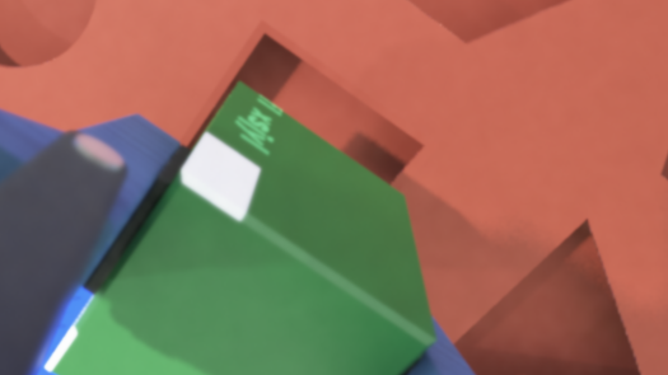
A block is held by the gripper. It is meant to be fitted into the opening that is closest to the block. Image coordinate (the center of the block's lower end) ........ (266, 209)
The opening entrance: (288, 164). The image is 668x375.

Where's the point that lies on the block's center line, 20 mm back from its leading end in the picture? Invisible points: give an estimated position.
(251, 266)
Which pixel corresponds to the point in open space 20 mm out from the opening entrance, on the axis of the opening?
(279, 205)
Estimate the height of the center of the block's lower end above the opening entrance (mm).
21
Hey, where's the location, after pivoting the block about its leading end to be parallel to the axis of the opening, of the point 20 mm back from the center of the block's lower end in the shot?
(251, 266)
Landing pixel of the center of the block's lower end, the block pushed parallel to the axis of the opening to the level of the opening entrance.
(278, 166)
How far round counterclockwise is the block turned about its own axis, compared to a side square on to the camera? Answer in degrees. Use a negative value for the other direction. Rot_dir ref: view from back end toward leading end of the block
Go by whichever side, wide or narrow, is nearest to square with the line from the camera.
-21.1
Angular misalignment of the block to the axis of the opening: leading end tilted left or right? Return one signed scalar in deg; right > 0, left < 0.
0.1
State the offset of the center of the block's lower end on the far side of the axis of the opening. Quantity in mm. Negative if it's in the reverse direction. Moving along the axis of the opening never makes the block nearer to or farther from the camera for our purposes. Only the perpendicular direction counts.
1
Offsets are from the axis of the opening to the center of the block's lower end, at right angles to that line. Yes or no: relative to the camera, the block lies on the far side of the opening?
Yes
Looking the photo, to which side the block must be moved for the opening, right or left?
Right
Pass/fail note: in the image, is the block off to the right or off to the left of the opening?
Off to the left
